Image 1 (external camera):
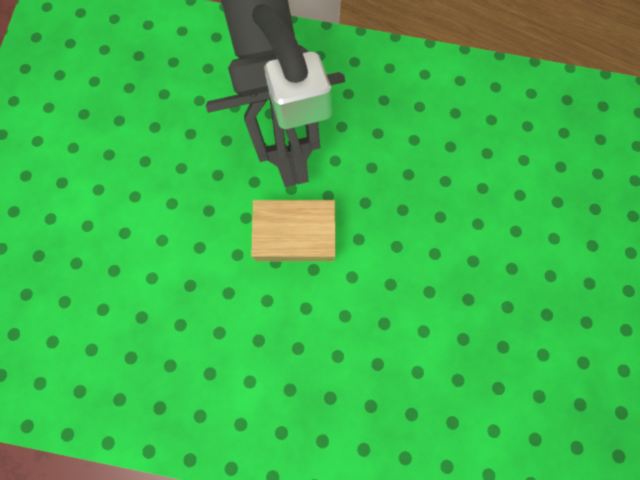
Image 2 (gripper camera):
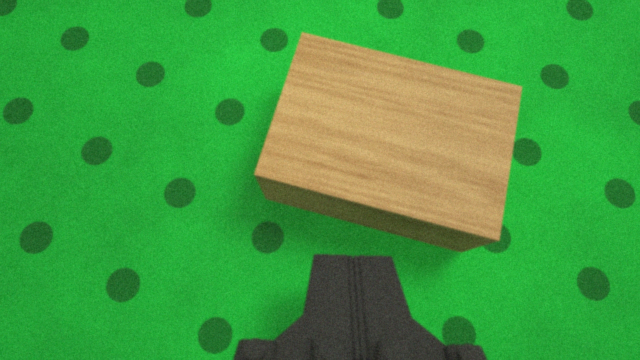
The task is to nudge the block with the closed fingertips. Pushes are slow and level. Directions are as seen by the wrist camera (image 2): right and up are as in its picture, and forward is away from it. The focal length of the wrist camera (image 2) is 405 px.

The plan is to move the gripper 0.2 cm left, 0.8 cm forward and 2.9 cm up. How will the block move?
It slides, and turns clockwise by about 10° (seen from above).
